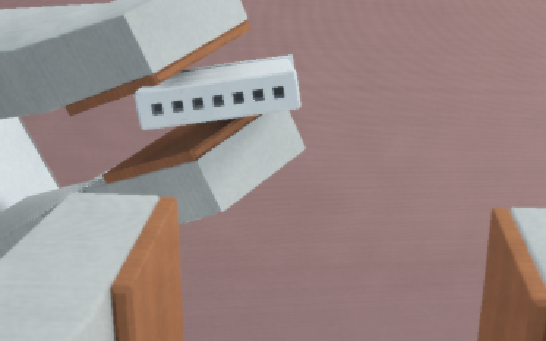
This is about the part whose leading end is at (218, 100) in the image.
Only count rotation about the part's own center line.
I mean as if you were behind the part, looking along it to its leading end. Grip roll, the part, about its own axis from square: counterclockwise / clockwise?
Counterclockwise
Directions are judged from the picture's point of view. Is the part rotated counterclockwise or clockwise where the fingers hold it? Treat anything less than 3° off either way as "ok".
Clockwise
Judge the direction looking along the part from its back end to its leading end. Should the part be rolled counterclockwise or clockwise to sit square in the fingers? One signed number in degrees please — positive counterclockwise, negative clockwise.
-16
